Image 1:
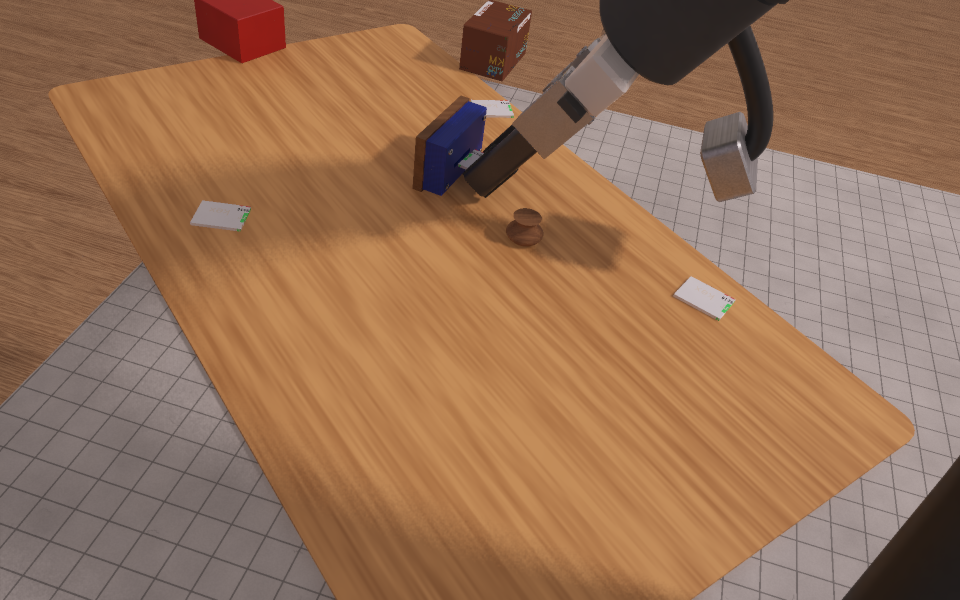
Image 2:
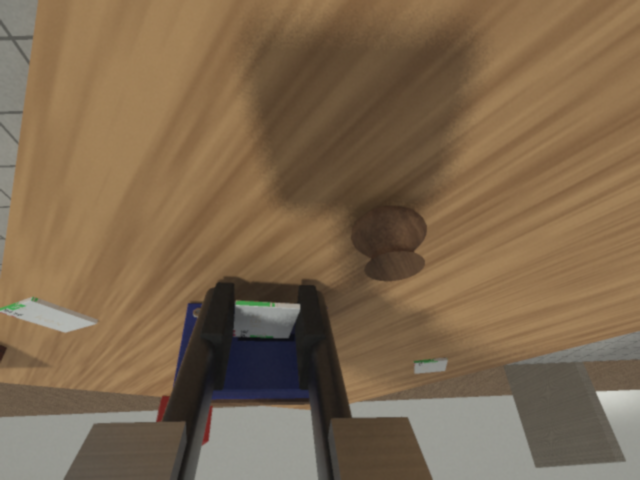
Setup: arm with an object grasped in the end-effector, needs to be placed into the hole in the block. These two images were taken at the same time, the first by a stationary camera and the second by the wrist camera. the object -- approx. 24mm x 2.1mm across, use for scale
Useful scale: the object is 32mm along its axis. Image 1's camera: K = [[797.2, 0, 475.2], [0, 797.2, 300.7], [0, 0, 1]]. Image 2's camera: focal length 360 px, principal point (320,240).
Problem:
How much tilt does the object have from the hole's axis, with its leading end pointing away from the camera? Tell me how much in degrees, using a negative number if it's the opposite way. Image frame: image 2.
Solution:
-1

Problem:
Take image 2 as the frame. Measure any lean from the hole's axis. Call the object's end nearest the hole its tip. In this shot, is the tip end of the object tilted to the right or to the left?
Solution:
It's tilted to the left.

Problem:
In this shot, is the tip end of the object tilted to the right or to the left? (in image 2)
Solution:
It's tilted to the left.

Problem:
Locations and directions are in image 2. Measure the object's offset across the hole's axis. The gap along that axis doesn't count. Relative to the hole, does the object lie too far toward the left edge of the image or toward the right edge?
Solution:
It lies too far toward the left edge.

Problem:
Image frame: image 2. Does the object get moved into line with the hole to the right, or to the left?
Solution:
right

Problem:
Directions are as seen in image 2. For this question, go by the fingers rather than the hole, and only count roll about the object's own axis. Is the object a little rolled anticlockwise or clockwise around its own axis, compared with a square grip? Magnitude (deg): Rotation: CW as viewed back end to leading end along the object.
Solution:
0°
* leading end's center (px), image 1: (466,157)
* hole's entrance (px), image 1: (462,157)
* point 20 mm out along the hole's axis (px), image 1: (487,167)
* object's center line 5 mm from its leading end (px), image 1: (472,160)
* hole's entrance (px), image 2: (266,337)
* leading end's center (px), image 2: (261,335)
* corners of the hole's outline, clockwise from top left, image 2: (238,332), (295,333), (295,341), (237,341)
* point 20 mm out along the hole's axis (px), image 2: (268,320)
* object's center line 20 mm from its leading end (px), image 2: (265,317)
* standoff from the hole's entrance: 2 mm
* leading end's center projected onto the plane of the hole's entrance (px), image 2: (261,336)
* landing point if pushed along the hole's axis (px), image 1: (463,156)

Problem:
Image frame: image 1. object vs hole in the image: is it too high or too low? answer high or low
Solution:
high
